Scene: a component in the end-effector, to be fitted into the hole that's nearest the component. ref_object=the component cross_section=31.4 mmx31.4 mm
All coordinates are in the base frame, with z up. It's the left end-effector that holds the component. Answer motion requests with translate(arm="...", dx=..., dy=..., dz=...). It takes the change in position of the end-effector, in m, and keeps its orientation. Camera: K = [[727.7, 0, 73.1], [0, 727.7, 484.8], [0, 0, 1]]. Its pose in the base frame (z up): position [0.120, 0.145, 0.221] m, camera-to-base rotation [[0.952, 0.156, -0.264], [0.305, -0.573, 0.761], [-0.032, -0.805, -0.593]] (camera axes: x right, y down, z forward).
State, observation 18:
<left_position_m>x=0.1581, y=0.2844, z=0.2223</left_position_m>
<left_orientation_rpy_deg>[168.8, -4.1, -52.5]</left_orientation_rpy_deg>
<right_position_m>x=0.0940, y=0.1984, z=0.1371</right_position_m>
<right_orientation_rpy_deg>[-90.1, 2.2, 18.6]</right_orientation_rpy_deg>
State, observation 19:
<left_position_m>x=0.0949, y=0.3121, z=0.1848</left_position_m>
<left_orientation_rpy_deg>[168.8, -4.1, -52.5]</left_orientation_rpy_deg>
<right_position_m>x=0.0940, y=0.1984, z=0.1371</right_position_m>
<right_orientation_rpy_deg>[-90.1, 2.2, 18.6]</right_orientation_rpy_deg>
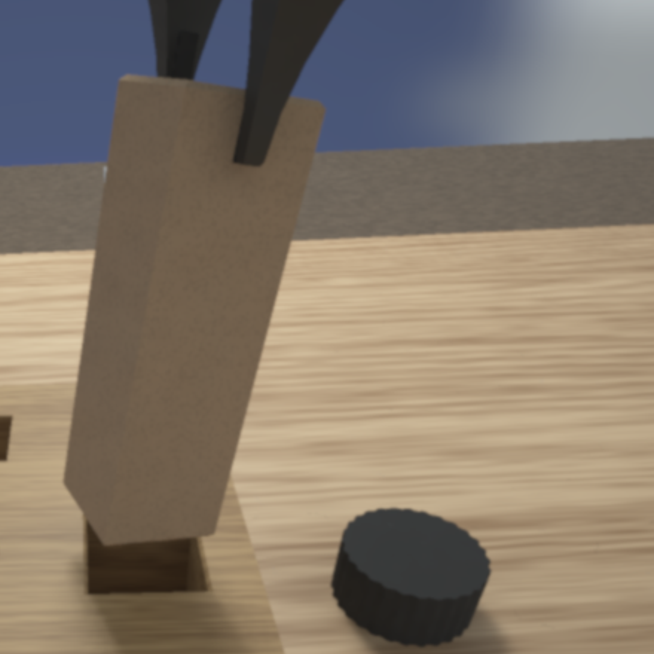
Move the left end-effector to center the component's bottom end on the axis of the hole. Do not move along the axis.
translate(arm="left", dx=0.0026, dy=0.0002, dz=0.0000)
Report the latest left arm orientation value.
[168.8, -4.1, -52.5]
